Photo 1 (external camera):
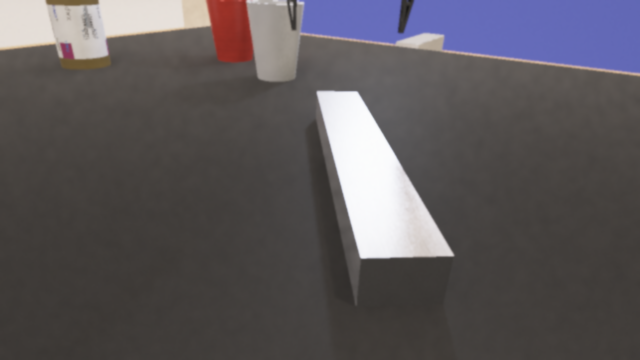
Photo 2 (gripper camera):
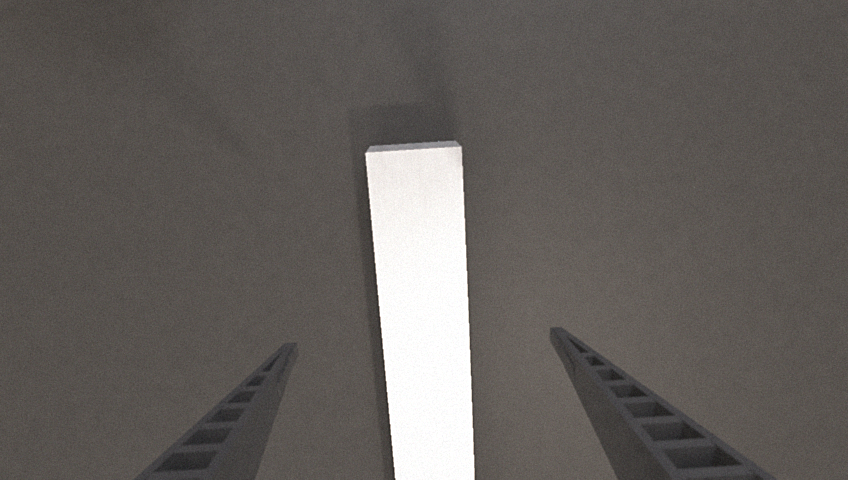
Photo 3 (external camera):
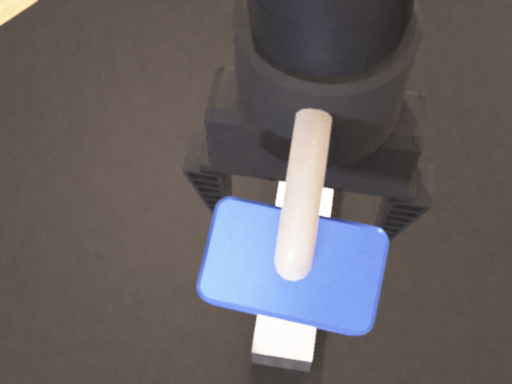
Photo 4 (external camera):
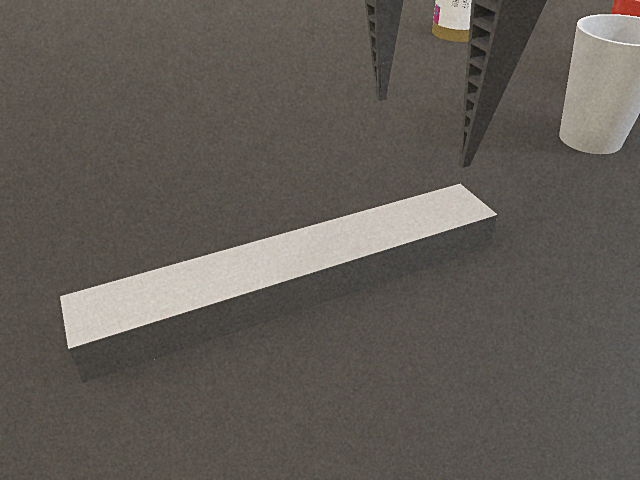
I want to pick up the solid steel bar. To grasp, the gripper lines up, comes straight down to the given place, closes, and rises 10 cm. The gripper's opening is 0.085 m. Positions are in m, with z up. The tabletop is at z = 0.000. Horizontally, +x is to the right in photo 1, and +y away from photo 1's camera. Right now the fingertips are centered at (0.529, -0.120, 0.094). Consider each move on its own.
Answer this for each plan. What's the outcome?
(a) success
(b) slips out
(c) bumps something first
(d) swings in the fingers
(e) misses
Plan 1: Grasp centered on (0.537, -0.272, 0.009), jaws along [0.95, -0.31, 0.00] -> d
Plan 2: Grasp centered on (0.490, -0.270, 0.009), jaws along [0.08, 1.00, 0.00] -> e
